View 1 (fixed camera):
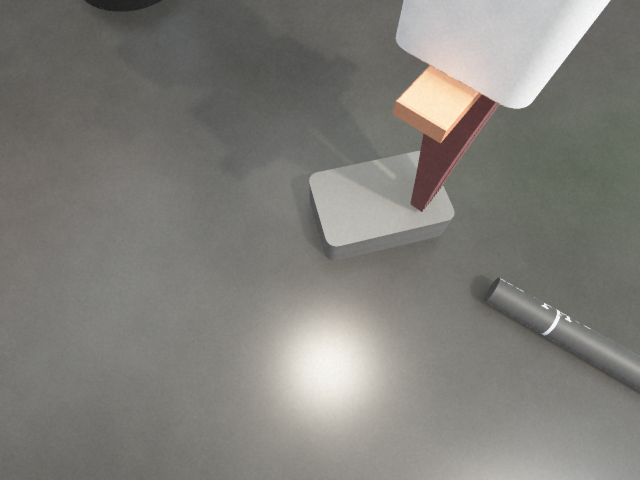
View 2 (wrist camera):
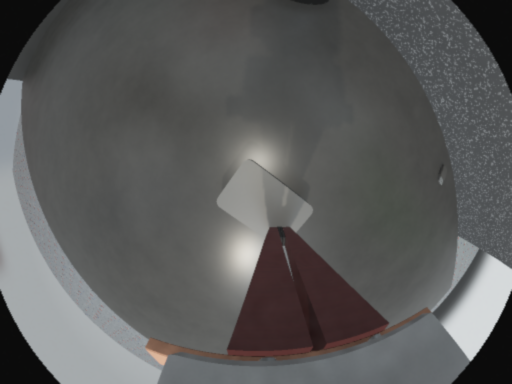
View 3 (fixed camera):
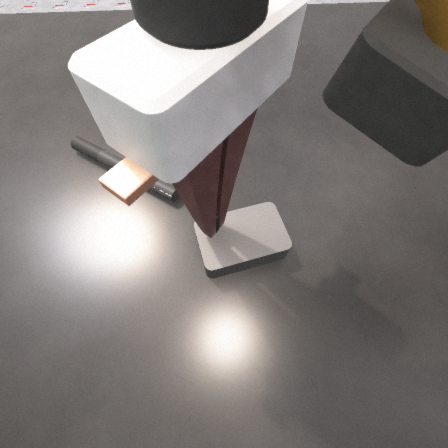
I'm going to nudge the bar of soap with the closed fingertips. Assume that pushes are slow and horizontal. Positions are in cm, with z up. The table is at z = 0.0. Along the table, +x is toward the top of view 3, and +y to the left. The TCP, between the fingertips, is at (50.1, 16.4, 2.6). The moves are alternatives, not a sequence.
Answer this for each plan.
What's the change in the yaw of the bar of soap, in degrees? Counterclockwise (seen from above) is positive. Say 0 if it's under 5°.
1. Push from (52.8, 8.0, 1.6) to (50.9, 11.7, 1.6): 0
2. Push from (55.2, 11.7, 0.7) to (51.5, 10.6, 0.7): -27
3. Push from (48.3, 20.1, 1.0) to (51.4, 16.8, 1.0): -27
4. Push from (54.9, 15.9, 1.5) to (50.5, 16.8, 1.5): 22
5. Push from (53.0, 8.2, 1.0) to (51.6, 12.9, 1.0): 15
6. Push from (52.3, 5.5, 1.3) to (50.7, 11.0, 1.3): 0
